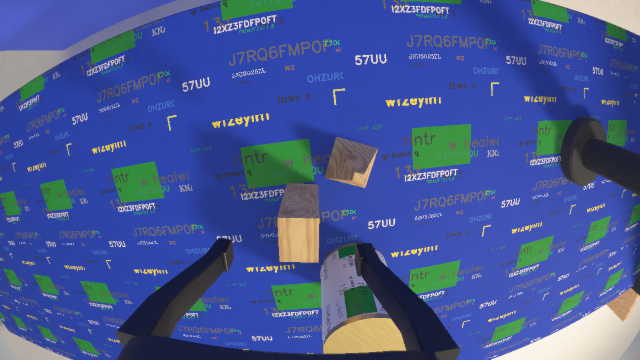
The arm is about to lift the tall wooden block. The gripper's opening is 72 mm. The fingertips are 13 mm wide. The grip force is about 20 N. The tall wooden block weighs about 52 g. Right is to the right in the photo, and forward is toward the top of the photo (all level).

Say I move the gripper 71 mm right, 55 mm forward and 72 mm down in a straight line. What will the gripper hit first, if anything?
Nothing
